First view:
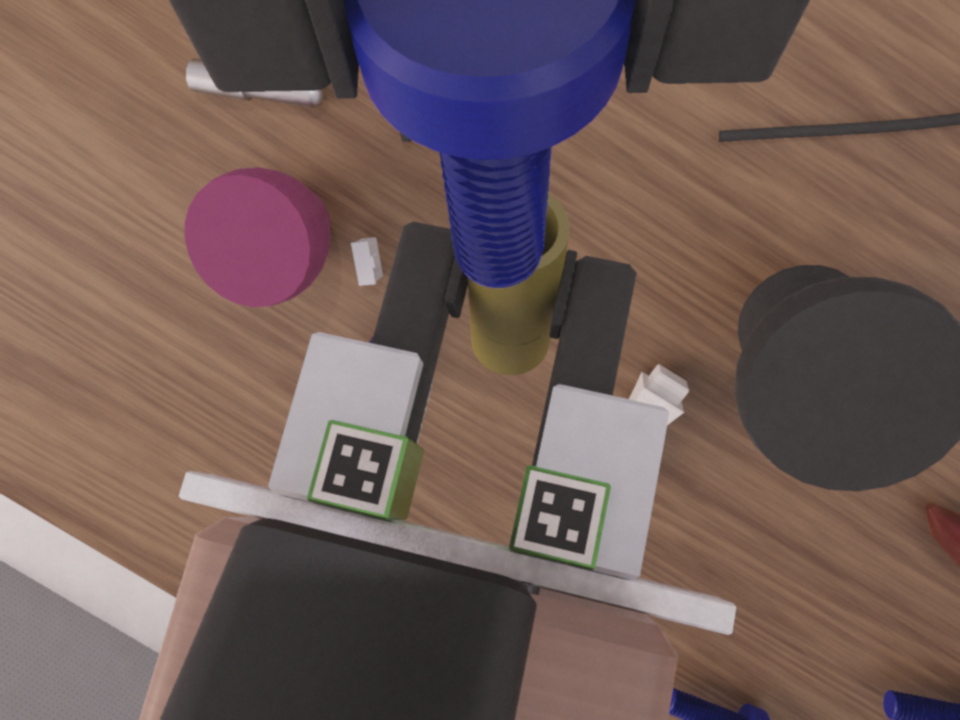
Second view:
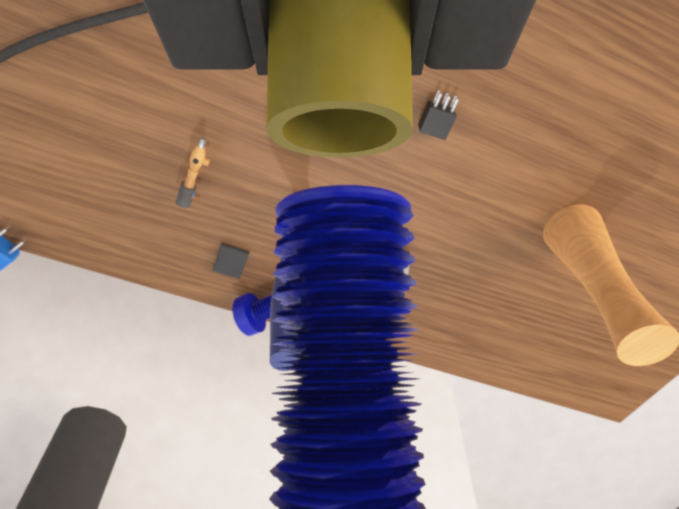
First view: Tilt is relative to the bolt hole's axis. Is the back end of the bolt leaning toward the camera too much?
Yes
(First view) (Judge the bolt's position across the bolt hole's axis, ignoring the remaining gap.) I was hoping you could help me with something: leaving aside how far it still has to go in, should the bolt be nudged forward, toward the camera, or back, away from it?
back
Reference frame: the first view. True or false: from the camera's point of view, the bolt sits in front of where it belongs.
True
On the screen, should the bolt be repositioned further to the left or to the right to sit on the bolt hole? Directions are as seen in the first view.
It should be repositioned further to the right.
